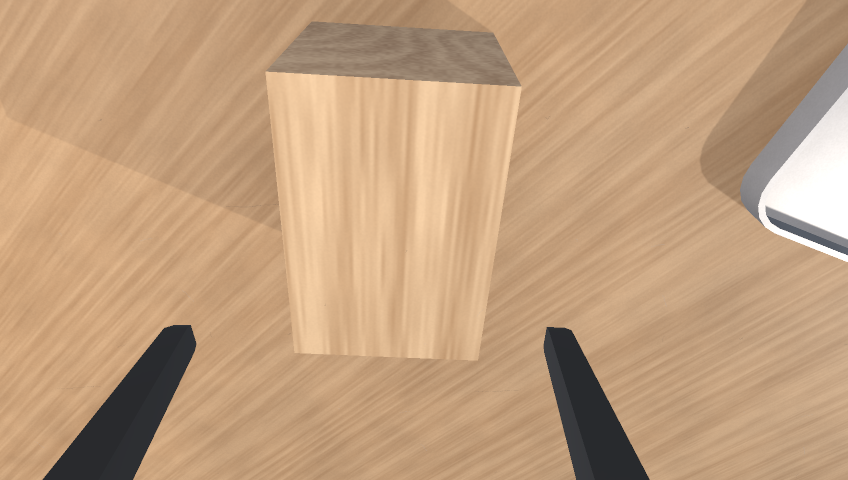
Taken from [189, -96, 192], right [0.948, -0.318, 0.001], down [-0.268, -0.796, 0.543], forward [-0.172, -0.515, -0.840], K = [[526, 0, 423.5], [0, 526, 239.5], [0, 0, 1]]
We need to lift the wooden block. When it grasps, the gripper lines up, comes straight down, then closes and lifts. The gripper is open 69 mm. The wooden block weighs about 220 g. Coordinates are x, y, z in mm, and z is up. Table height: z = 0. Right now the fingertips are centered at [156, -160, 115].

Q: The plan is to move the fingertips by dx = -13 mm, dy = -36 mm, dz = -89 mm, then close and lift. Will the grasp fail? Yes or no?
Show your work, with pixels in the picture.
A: Open fingertips: [303, 247] and [485, 248]
Their height above the table: 26 mm
Way in: clear.
The fingers overlap it by 37 mm from their tips.
Width at the pads: 62 mm
Once gripped, the pads press on it head-on.
Weight: about 220 g
Center of mass: [394, 191], 27 mm horizontally from the middle of where it's gripped
The pads can hold that.
Answer: No

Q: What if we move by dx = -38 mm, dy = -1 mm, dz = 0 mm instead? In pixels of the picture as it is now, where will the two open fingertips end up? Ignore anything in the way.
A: [39, 381] and [368, 383]
